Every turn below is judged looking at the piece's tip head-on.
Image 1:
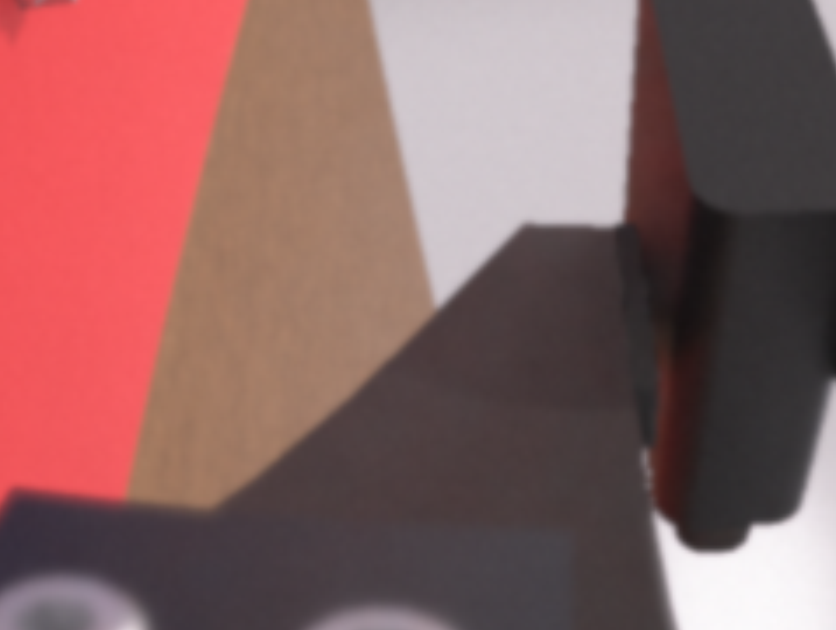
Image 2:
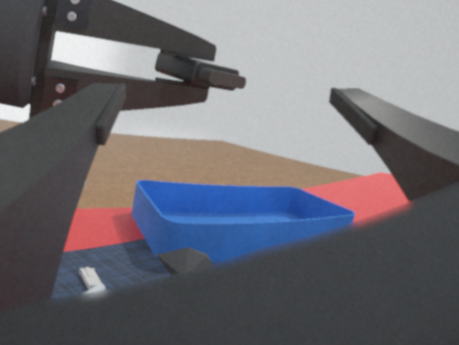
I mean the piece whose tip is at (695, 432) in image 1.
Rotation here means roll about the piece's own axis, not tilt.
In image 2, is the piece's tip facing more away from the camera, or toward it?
Toward
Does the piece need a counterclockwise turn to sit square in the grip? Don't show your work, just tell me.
Yes
